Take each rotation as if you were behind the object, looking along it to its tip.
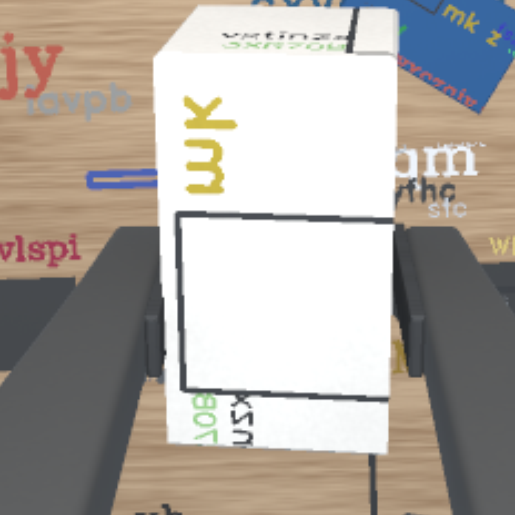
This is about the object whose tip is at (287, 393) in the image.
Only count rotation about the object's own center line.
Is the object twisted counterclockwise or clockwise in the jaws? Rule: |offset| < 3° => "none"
clockwise
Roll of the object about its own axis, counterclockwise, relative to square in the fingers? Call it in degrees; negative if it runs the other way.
-5
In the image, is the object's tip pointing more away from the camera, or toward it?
away
